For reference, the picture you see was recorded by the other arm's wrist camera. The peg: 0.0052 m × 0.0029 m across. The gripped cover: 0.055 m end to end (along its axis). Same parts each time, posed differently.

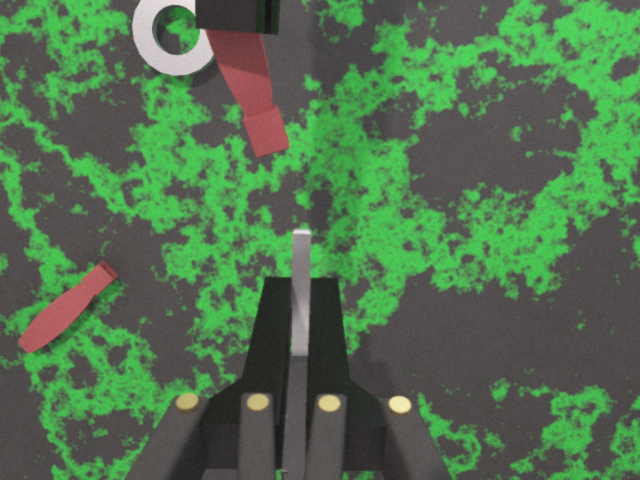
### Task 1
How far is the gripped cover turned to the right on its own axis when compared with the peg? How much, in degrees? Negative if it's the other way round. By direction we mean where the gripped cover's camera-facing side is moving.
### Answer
+3
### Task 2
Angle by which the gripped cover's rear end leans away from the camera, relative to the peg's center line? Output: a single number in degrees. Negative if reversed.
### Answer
-6
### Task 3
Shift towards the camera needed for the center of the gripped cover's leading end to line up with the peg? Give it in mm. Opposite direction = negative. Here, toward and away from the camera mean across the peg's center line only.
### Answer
+4.5
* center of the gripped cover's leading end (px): (273, 149)
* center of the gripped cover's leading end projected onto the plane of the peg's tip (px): (273, 224)

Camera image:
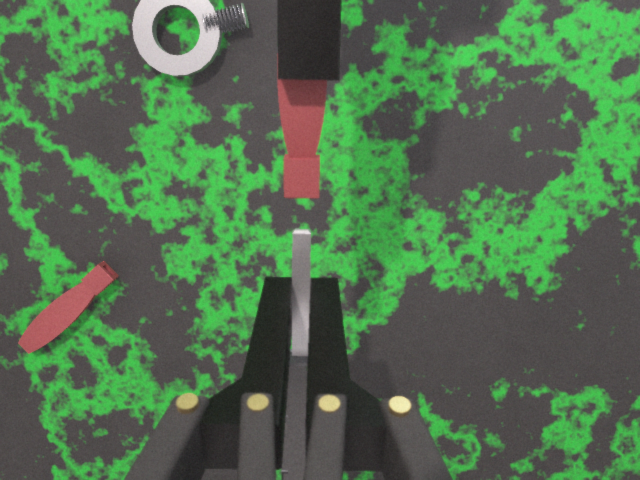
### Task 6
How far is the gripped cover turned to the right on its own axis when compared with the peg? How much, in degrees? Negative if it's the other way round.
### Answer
0
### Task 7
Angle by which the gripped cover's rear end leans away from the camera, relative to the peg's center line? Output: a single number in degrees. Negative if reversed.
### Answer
0
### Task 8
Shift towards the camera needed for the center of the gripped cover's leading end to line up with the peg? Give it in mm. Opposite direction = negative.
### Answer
0.0
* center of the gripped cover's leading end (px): (301, 195)
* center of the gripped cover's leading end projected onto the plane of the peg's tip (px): (301, 229)

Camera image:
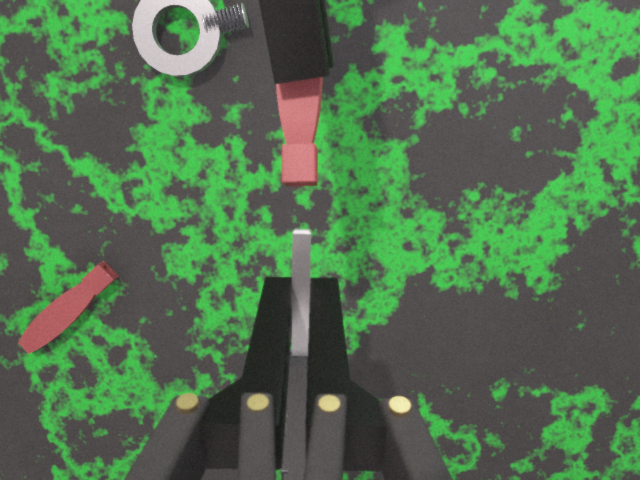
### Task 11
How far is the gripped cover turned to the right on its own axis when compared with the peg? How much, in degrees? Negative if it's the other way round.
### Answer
-6
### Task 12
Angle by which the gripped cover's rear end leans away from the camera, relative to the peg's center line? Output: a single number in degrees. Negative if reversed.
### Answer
+23
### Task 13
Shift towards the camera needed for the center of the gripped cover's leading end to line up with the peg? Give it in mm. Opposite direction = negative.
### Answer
+5.2
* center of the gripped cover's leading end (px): (300, 184)
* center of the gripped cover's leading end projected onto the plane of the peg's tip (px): (299, 223)

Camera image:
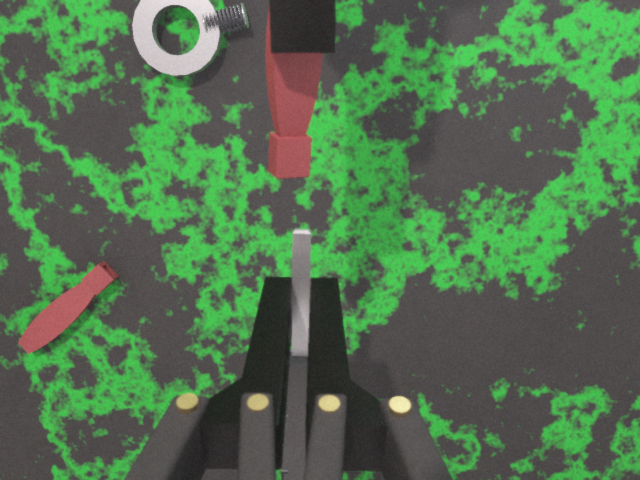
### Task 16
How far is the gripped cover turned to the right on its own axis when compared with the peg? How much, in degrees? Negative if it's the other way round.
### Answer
+23
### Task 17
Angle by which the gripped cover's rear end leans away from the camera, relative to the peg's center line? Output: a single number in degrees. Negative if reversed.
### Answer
-3
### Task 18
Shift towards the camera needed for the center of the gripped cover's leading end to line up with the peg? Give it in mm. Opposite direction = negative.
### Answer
-1.1
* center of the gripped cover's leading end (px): (288, 174)
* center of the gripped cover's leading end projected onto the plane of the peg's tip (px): (288, 230)

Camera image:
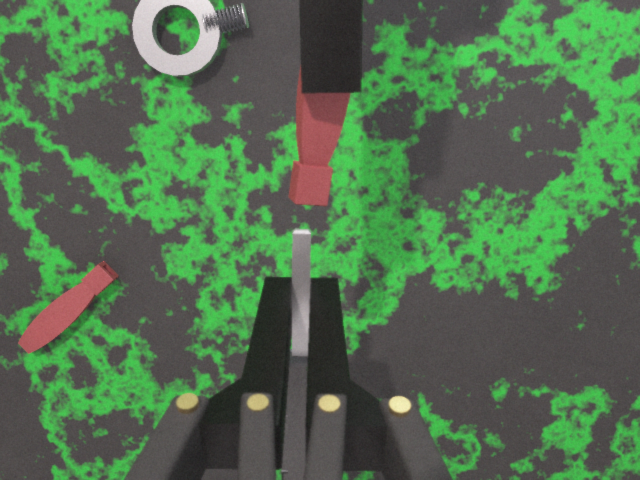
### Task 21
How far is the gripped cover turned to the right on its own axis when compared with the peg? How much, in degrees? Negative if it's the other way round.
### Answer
+18
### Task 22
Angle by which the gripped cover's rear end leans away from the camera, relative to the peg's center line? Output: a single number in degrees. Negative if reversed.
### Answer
+1
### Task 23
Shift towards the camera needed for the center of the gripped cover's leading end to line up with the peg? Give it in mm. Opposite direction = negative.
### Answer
+2.4
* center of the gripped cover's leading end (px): (307, 202)
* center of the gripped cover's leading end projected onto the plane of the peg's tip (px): (307, 227)

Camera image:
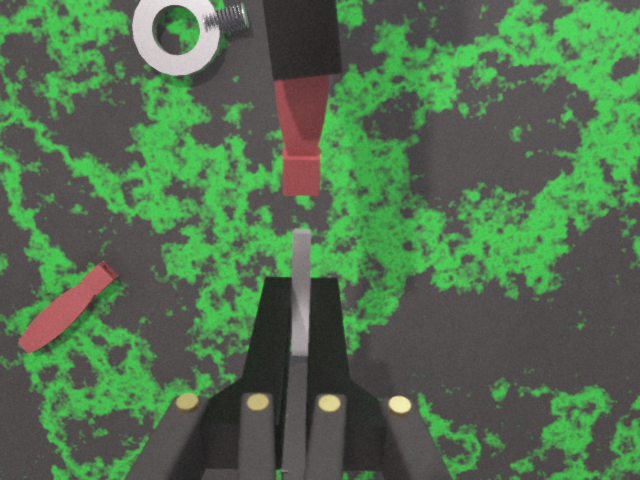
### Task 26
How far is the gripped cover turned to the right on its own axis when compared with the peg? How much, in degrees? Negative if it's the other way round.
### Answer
+2
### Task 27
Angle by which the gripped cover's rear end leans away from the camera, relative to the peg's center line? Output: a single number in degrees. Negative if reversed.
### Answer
-15
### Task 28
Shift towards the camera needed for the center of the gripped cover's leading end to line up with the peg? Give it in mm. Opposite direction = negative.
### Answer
-5.1
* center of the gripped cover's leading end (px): (301, 189)
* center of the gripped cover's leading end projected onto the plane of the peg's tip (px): (301, 235)

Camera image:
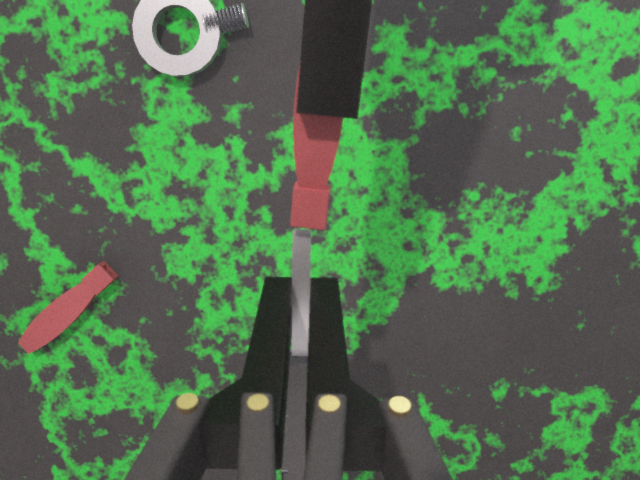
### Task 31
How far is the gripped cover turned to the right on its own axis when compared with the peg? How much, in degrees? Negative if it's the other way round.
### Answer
-4
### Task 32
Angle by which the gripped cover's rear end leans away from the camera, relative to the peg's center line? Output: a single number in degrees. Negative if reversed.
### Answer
-2
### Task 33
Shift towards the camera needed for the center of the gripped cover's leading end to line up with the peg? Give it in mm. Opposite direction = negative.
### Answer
-3.2
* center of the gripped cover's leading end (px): (308, 224)
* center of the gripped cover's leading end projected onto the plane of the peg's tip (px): (308, 233)

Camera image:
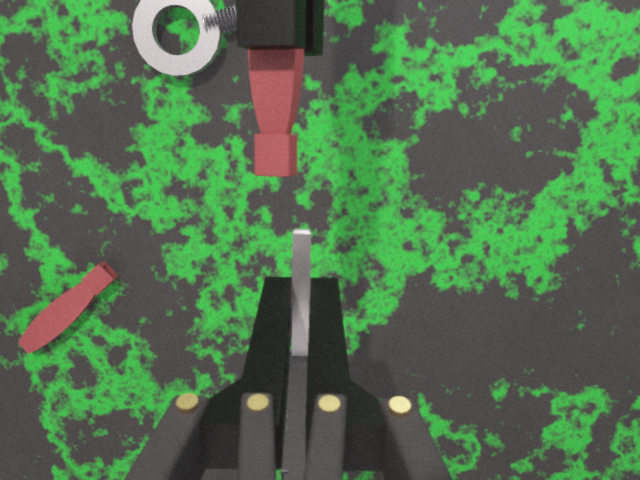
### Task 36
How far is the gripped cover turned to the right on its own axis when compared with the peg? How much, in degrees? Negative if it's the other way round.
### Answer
-17
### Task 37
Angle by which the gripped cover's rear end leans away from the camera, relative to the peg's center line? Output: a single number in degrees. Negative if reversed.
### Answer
+8
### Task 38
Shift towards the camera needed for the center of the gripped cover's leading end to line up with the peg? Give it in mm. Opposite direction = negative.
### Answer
-4.1
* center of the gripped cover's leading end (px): (276, 175)
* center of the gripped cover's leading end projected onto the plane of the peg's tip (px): (276, 234)
